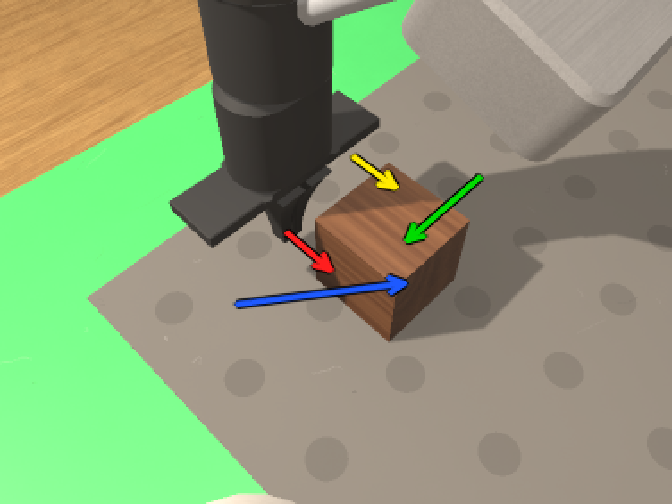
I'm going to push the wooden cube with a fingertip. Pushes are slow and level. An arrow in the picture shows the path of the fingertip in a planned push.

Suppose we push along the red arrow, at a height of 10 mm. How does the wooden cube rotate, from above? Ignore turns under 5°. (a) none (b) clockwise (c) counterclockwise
c
